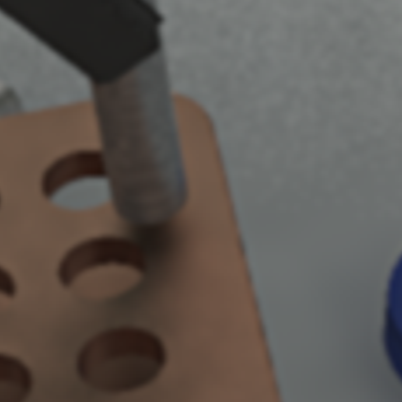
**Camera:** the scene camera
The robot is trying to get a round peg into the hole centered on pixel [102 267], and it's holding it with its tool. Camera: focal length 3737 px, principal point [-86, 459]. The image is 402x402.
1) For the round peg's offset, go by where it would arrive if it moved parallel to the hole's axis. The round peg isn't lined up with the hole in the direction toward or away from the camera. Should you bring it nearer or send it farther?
Nearer
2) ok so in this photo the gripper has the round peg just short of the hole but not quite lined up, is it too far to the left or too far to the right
too far to the right
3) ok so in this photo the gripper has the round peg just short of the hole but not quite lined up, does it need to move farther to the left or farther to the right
farther to the left
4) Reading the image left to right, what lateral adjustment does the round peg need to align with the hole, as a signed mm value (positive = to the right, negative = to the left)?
-6 mm
